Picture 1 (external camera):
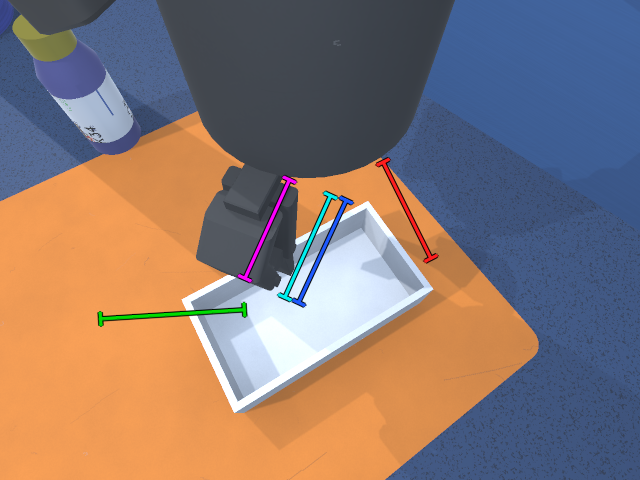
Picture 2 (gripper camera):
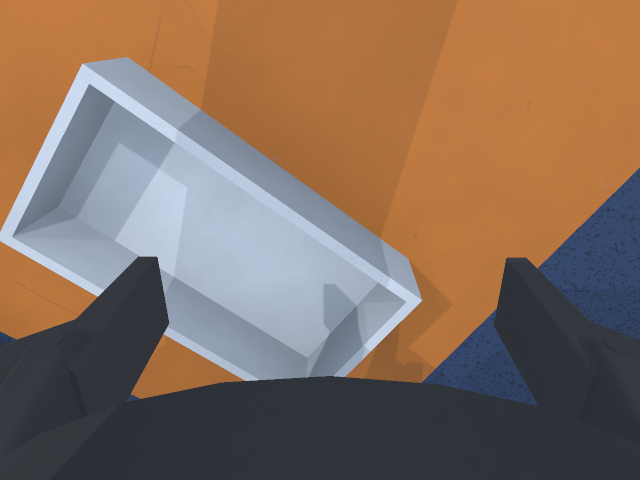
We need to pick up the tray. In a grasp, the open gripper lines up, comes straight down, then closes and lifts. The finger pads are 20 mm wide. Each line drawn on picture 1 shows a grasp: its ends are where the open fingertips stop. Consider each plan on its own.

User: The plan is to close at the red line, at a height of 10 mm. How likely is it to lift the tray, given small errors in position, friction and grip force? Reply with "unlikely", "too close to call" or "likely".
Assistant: unlikely

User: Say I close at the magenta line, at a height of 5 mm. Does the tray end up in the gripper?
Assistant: No
